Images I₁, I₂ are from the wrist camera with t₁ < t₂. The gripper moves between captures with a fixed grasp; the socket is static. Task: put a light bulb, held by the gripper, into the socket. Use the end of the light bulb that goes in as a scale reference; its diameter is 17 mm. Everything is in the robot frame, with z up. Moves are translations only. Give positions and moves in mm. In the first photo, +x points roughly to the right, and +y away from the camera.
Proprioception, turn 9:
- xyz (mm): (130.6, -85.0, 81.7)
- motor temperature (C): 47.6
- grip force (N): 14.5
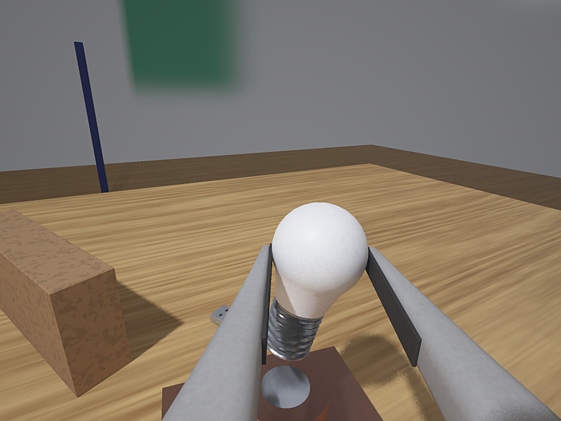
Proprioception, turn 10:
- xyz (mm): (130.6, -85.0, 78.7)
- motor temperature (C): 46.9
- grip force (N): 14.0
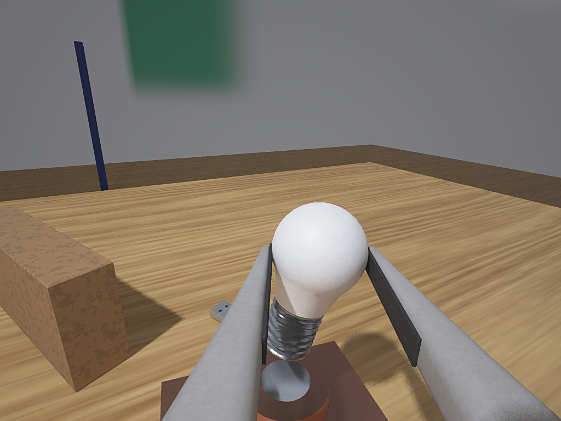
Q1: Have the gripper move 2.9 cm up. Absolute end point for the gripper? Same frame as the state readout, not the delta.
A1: (130.6, -85.0, 107.7)
